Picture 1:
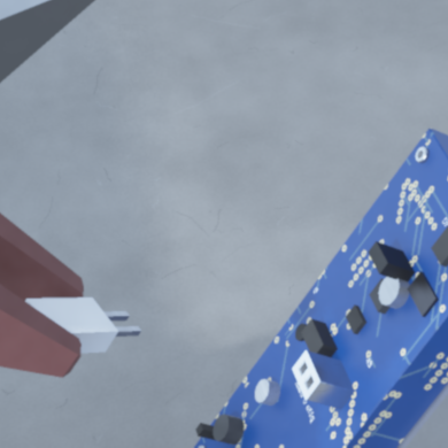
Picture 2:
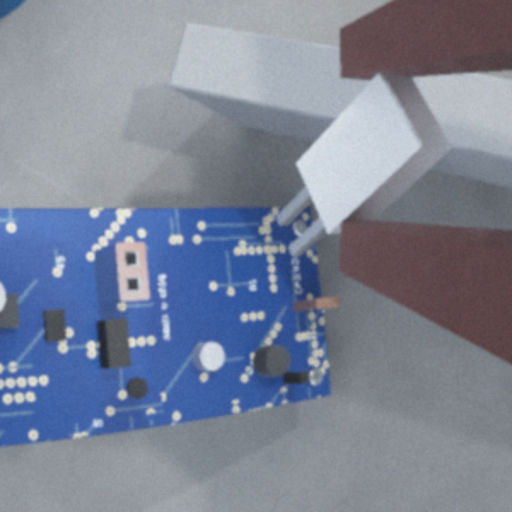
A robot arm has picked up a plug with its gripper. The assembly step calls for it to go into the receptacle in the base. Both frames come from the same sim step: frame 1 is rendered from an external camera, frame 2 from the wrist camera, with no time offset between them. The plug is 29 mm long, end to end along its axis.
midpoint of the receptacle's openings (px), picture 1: x=306, y=375
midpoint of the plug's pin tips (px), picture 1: x=132, y=323
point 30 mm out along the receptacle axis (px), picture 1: x=205, y=346
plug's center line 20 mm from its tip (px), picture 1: x=65, y=325
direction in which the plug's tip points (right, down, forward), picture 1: [0.58, 0.09, 0.81]
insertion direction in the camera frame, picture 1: [0.75, 0.33, 0.58]
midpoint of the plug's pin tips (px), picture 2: x=287, y=236
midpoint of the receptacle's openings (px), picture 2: x=132, y=271
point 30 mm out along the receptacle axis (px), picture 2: x=214, y=250
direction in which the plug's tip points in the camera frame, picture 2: [-0.39, 0.59, 0.71]
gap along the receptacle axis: 49.9 mm
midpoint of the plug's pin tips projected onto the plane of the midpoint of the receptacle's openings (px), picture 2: x=132, y=274
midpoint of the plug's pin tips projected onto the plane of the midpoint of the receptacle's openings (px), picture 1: x=305, y=372
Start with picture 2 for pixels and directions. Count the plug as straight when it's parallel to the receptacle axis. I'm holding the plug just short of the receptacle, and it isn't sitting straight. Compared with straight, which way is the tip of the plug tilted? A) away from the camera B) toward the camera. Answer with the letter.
B
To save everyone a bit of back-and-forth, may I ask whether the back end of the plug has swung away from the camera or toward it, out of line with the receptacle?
Away
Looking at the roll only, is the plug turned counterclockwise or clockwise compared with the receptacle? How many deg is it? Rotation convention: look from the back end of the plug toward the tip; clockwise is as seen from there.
counterclockwise, 1.8°
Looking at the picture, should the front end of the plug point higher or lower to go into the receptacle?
higher
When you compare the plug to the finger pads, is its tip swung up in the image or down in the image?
down
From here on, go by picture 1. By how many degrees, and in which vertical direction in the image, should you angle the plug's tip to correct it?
12.7° down
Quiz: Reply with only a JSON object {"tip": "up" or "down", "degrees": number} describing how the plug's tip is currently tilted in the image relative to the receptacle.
{"tip": "up", "degrees": 12.7}
